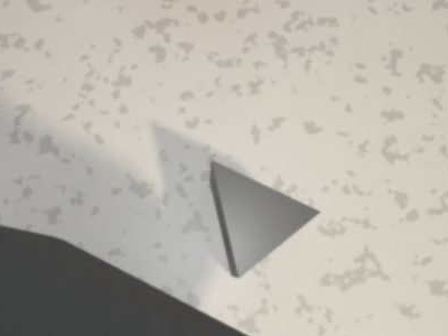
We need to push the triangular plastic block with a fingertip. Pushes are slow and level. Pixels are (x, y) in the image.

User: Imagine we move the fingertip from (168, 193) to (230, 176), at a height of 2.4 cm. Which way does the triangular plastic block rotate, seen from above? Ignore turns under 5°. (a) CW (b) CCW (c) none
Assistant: a
